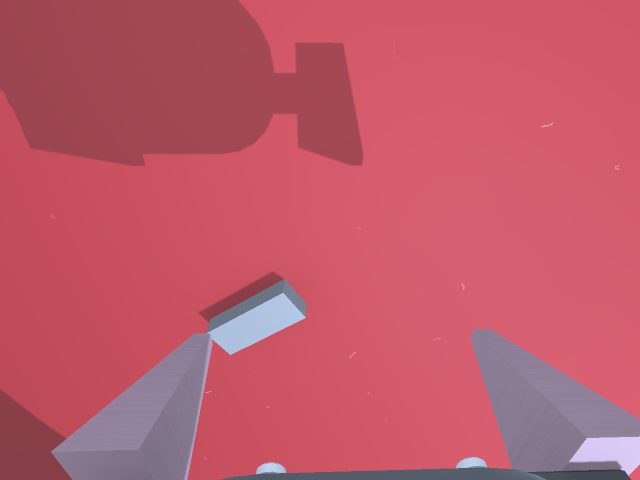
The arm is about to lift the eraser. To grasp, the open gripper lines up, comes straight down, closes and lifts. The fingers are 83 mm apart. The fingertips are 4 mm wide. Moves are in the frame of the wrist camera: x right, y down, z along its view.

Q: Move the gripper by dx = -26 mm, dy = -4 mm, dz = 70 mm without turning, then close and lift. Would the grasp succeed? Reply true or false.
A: false

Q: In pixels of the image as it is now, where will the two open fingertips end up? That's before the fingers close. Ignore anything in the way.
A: (205, 292) and (363, 289)
